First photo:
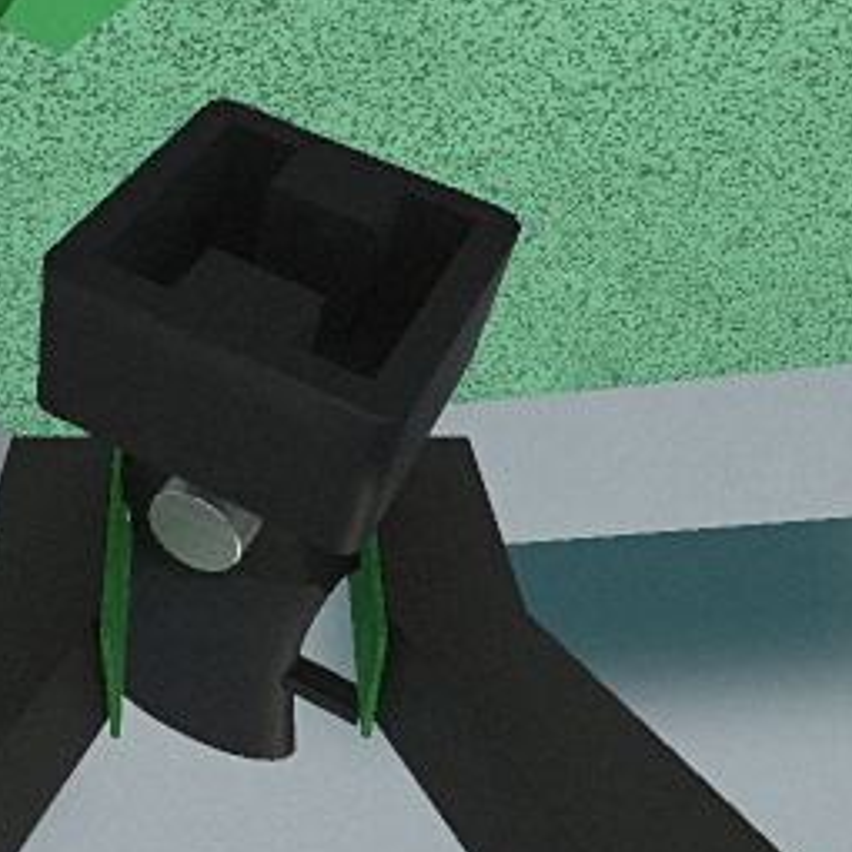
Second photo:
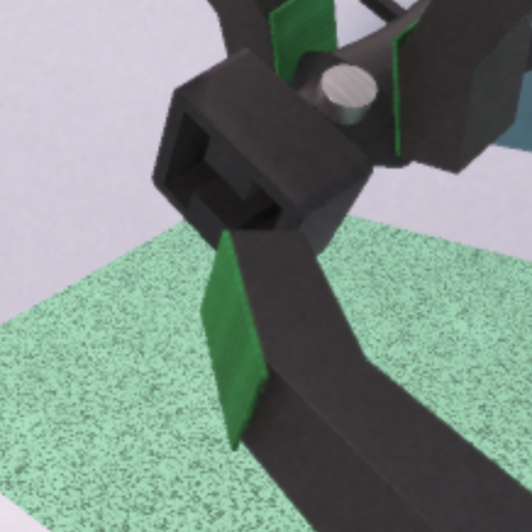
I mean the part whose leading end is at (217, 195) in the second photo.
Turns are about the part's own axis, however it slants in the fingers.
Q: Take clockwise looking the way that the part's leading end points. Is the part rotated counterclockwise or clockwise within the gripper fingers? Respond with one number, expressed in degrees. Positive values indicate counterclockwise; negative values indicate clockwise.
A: 28

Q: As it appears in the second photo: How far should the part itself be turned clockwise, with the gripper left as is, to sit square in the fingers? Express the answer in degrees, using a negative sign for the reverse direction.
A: -28
